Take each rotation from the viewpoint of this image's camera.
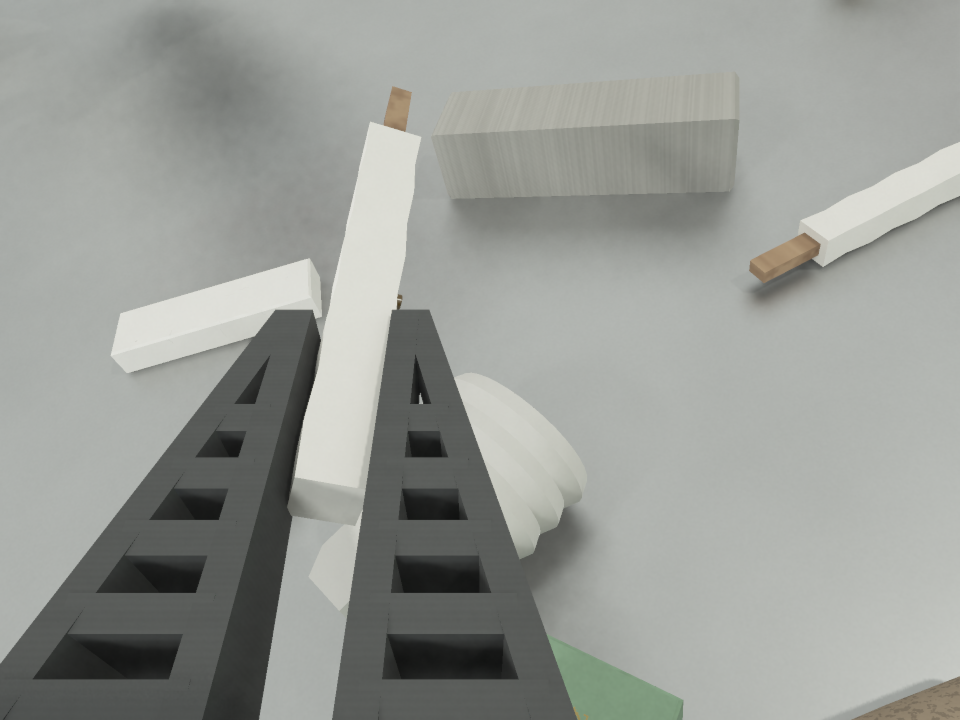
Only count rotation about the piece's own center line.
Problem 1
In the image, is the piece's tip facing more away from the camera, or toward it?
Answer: away
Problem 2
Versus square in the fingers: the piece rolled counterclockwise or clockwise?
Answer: clockwise
